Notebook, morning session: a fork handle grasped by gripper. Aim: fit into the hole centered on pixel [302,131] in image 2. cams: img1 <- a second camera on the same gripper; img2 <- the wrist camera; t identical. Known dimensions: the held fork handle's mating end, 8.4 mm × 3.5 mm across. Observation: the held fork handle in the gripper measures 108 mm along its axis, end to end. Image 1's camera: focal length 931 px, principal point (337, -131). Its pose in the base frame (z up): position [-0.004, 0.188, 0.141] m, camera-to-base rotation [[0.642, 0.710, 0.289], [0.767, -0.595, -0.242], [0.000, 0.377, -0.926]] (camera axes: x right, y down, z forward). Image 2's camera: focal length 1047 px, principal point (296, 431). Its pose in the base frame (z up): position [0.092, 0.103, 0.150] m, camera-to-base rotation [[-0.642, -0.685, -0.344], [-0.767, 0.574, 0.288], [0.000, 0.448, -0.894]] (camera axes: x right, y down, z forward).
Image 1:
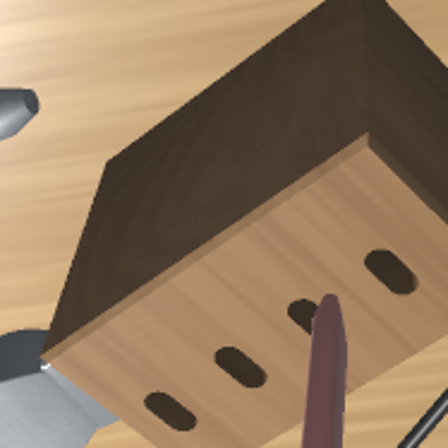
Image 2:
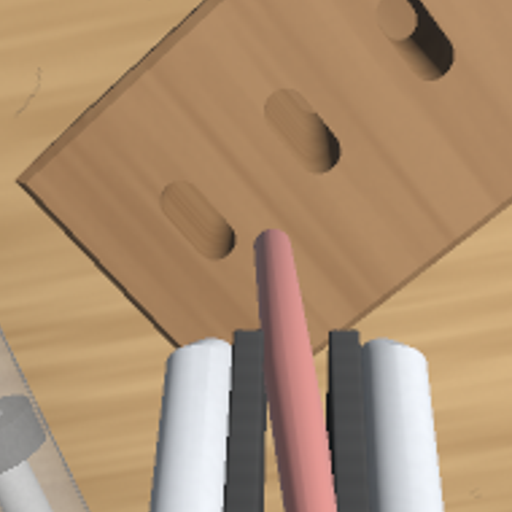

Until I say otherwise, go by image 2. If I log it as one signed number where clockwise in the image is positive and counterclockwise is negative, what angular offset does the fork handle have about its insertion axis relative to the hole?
30°
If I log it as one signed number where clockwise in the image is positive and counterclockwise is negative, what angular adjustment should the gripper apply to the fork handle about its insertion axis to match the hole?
-30°
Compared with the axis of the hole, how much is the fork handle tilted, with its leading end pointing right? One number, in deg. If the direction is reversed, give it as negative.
-3
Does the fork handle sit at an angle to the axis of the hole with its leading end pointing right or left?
left
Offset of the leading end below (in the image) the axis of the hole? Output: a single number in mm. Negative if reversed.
+10.7
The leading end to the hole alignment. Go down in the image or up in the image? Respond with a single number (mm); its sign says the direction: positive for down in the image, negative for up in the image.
-10.7
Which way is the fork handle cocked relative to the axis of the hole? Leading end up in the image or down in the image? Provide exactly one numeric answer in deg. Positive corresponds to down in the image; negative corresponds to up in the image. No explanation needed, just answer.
+1
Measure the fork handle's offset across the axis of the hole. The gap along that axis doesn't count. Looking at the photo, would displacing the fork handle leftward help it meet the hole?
No
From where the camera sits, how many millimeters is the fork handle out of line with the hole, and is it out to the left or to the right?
2.6 mm, to the left
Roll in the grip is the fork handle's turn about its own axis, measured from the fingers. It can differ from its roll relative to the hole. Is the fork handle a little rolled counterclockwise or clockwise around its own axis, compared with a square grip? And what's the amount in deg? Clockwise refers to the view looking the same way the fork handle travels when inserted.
counterclockwise, 10°
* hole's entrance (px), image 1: (314, 321)
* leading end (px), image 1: (332, 308)
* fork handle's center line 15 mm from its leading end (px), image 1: (324, 416)
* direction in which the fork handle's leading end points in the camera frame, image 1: [0.06, -0.39, 0.92]
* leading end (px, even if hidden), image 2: (275, 260)
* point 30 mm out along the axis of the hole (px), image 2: (304, 210)
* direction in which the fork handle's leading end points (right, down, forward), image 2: [-0.06, -0.43, 0.90]
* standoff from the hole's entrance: 7.7 mm
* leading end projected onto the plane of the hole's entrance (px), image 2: (276, 237)
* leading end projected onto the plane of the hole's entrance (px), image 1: (332, 262)
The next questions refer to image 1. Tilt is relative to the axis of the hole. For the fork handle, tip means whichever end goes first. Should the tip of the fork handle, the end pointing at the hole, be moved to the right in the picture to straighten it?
No
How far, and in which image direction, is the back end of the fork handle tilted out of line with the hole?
3° to the left
